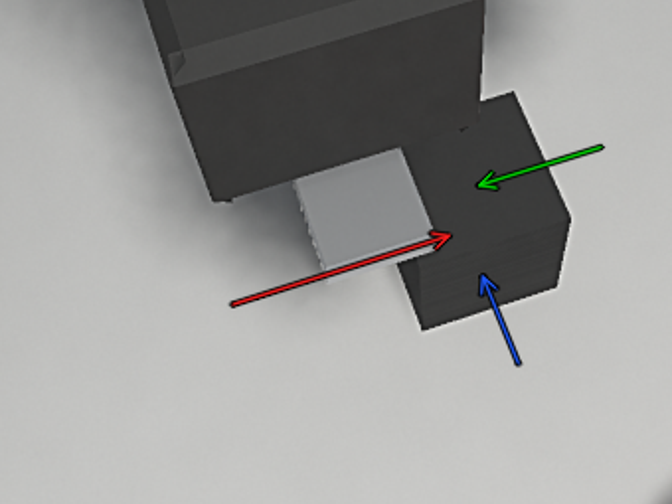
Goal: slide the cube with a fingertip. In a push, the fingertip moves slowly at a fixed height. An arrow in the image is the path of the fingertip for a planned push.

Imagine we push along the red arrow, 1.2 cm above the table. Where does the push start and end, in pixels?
From (232, 304) to (448, 235)

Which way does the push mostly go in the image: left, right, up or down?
right

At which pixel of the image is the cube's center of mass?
(466, 214)

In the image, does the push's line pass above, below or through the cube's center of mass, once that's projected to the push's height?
Through it

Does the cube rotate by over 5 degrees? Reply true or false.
false
